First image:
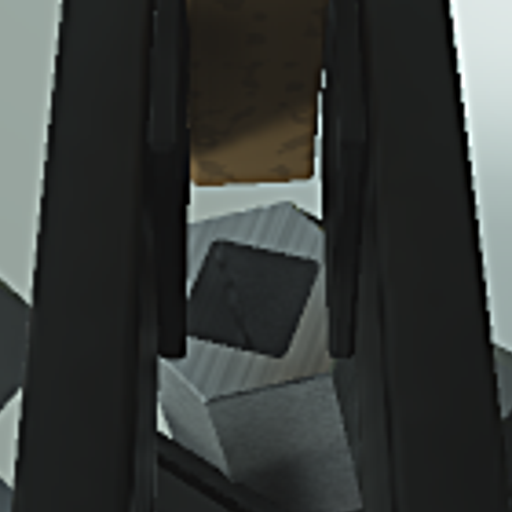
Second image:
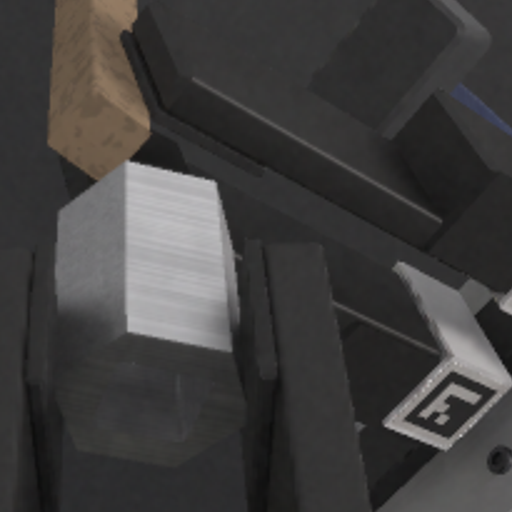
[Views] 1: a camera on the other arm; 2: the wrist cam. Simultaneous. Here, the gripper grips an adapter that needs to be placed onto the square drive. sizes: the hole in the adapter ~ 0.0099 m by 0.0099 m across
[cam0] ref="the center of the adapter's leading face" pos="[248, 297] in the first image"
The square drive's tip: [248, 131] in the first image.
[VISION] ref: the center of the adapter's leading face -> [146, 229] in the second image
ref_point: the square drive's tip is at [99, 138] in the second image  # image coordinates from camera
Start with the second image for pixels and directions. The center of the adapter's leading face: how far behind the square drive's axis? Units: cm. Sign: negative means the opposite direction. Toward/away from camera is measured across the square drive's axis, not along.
0.43
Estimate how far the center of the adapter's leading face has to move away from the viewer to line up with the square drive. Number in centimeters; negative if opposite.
-0.43
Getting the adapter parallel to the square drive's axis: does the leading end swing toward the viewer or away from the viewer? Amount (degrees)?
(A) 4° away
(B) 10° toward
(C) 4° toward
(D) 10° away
D
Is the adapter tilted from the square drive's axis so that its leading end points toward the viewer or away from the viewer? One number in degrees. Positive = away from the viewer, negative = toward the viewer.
-10
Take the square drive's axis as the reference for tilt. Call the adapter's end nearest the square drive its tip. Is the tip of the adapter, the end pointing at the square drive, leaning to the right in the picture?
Yes
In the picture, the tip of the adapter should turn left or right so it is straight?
left
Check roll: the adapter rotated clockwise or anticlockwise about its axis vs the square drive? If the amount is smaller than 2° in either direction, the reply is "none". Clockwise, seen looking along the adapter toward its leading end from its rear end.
anticlockwise
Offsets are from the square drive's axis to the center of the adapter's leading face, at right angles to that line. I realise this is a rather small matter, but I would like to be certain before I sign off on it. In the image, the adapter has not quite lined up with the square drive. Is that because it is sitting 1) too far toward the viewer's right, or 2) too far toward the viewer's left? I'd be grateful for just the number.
1
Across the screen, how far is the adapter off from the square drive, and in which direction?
5.0 mm to the right
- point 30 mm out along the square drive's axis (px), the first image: [243, 300]
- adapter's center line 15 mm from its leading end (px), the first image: [272, 381]
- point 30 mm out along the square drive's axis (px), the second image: [102, 264]
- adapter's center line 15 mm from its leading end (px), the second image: [149, 321]
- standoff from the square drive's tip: 1.60 cm
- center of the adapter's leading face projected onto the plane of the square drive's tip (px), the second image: [141, 166]
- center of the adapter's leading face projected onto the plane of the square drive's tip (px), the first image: [251, 204]
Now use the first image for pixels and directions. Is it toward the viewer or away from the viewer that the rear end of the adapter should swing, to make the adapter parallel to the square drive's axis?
away
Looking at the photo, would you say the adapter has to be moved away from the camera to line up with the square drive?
Yes
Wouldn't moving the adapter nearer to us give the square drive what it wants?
No
